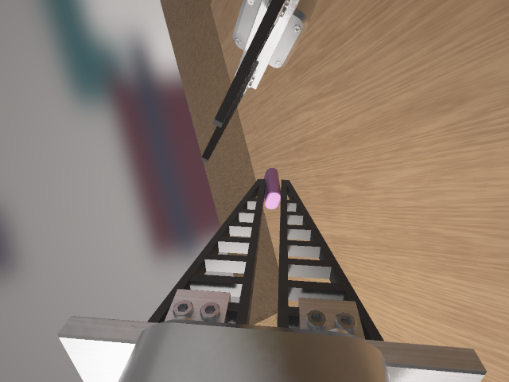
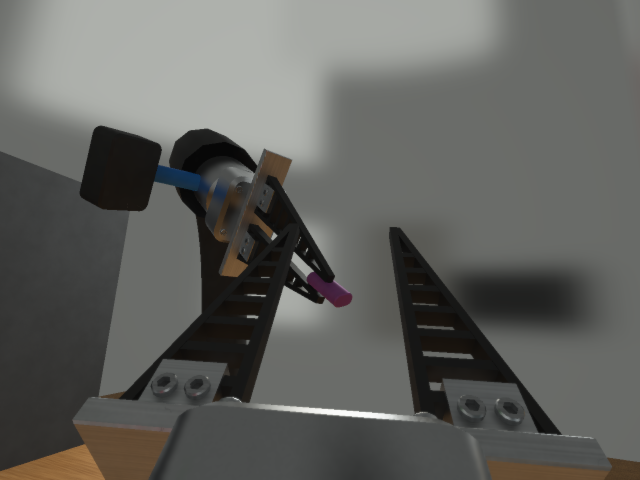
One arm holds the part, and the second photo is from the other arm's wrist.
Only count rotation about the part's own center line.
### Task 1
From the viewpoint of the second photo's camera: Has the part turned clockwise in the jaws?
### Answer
no
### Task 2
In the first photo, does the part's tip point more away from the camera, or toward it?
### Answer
away
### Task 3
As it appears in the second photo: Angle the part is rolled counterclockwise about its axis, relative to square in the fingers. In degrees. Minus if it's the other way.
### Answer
17.7
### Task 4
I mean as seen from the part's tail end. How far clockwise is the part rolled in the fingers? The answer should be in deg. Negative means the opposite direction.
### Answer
17.7
